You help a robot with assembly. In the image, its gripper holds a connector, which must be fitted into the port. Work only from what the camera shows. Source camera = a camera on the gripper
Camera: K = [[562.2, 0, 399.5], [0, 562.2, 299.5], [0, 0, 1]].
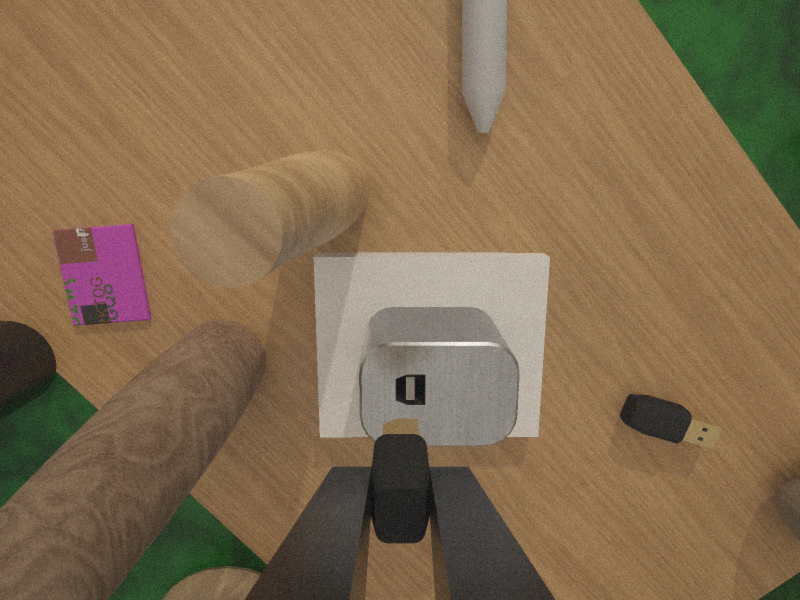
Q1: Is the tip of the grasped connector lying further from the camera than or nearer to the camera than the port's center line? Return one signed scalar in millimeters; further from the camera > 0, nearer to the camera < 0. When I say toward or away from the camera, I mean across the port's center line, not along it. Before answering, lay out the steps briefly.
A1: Leading end at (400, 435), port at (410, 389)
Gap along the axis ≈ 24.8 mm
Pushed straight in, it lands at (399, 390)
Its miss has a component of 0.0 px further from the camera
Scale that way ≈ 3.65 px/mm
Offset = 0.0 / 3.65 = 0.0 mm
Answer: 0.0
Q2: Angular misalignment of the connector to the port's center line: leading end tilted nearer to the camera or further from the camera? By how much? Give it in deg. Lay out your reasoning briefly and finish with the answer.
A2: If it were straight, the connector would be seen about 27° from end-on
It's seen about 24° from end-on
Its tail end leans 27 - 24 = 3° nearer to the camera, so its leading end points further from the camera
Answer: 3° further
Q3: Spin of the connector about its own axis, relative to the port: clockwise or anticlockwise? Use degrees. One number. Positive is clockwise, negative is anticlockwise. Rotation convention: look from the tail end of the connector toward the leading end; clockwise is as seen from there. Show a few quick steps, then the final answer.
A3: Across its leading end, its midline runs from (383, 435) to (417, 435)
Matched to the port, that would run from (383, 435) to (417, 435)
So it's rolled about 0°
Answer: 0
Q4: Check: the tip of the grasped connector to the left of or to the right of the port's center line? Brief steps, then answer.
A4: Leading end at (400, 435), port at (410, 389)
Gap along the axis ≈ 24.8 mm
Pushed straight in, it lands at (399, 390)
Its miss has a component of 10.8 px to the left
Scale that way ≈ 3.9 px/mm
Offset = 10.8 / 3.9 = 2.8 mm
Answer: Left
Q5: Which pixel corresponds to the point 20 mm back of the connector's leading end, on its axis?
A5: (400, 482)
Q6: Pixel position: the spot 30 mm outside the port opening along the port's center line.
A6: (414, 447)
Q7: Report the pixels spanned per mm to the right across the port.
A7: 3.9
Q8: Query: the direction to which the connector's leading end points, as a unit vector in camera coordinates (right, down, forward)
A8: [0.00, -0.18, 0.98]
